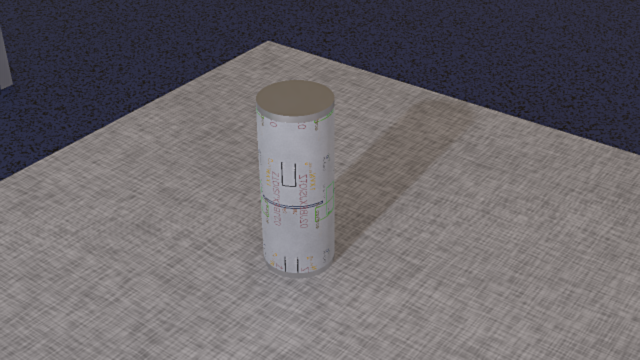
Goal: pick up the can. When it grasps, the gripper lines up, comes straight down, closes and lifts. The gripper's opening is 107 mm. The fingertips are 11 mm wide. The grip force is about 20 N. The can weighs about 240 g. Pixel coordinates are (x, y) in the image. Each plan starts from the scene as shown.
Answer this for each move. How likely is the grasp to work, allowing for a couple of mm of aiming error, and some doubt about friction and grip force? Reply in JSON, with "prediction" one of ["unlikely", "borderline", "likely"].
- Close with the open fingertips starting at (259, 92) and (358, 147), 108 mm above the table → {"prediction": "borderline"}
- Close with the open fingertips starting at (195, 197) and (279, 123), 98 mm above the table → {"prediction": "unlikely"}
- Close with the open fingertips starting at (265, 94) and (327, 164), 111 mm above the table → {"prediction": "likely"}
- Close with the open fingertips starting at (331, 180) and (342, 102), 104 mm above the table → {"prediction": "unlikely"}
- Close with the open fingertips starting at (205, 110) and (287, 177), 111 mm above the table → {"prediction": "unlikely"}
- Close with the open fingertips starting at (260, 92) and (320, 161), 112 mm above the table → {"prediction": "likely"}
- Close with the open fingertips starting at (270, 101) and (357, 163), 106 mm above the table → {"prediction": "likely"}
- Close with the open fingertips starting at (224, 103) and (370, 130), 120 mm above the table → {"prediction": "likely"}
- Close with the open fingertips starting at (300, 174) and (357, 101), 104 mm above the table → {"prediction": "unlikely"}
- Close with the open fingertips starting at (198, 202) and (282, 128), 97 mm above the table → {"prediction": "unlikely"}
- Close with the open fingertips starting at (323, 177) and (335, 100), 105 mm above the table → {"prediction": "unlikely"}
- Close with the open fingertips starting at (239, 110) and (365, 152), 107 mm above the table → {"prediction": "likely"}
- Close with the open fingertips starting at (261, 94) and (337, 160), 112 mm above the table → {"prediction": "likely"}
